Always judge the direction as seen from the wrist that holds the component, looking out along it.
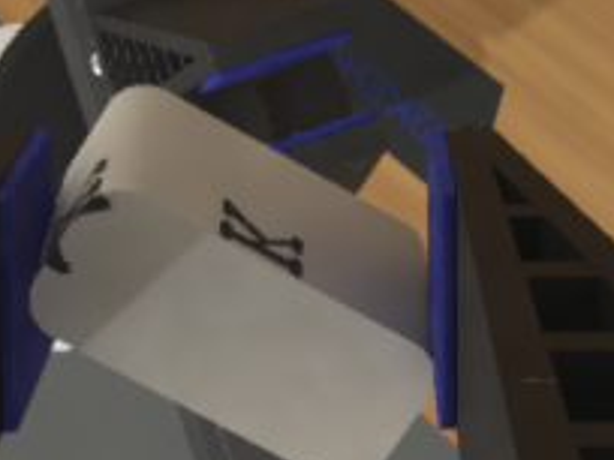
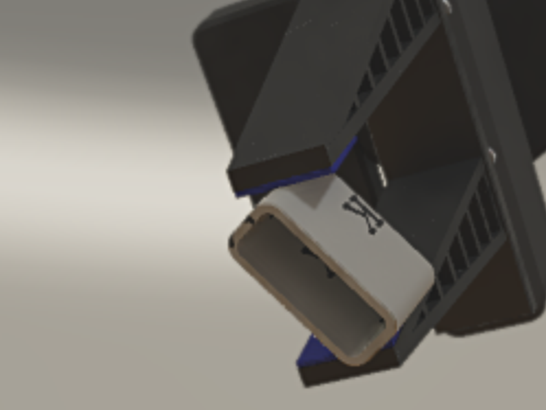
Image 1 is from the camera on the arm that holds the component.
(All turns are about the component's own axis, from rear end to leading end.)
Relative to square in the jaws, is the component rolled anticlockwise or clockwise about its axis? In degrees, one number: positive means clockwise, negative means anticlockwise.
+32
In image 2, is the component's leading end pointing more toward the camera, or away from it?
Toward
